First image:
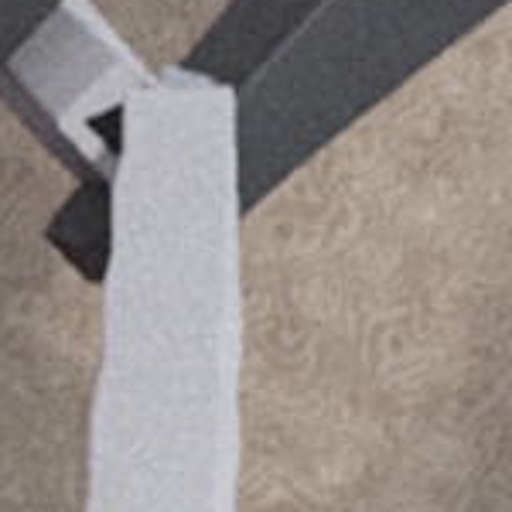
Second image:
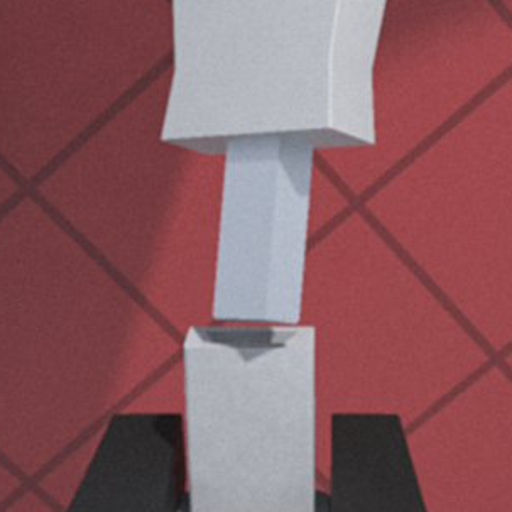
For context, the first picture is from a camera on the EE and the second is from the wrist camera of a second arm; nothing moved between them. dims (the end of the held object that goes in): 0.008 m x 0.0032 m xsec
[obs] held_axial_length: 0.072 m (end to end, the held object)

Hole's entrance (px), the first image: (141, 146)
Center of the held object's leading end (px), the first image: (190, 116)
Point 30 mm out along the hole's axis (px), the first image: (290, 284)
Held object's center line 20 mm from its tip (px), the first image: (181, 258)
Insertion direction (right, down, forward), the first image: [-0.32, -0.36, 0.87]
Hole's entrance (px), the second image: (250, 337)
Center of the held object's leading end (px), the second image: (250, 320)
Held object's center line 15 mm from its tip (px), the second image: (264, 148)
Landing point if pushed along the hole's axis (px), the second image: (251, 349)
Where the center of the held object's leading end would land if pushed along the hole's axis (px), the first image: (178, 106)
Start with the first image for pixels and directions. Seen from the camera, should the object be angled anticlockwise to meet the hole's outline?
Yes
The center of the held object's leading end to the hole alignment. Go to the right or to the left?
Left
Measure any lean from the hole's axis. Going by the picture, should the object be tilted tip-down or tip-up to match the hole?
tip-down
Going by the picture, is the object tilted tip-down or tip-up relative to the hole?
tip-up
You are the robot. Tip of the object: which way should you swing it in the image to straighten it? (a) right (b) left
b
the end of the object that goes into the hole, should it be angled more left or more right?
left
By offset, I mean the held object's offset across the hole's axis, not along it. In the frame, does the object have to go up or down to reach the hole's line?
It has to go down in the frame.
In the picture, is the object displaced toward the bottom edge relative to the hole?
No
